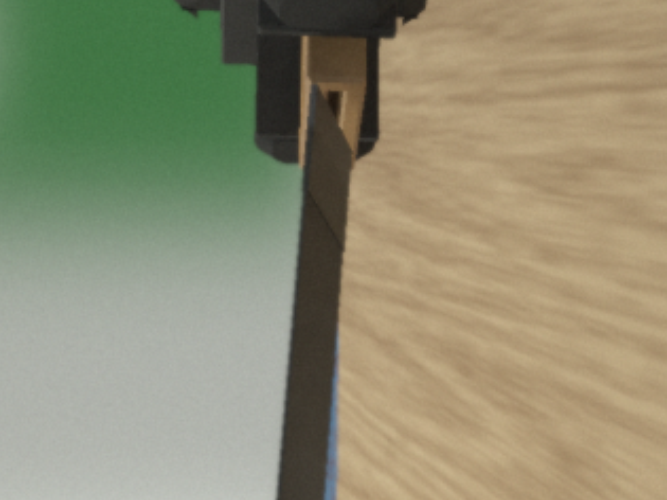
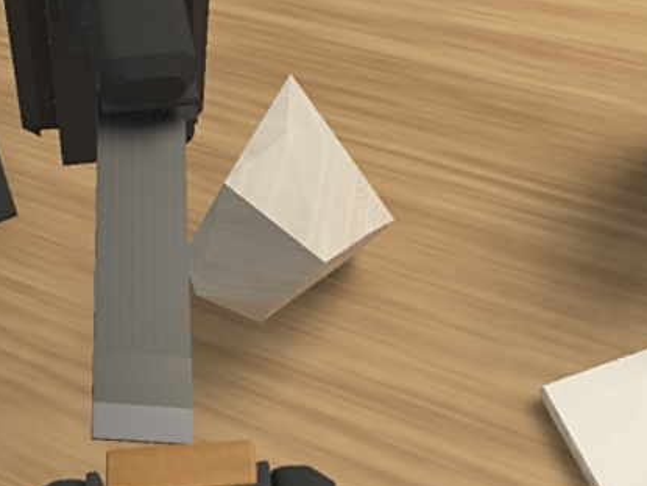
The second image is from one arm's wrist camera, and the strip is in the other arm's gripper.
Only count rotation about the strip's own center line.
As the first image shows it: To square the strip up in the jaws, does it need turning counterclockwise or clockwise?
Clockwise

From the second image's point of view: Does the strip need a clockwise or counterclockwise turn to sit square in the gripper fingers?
Counterclockwise

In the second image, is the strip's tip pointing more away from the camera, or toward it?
Toward
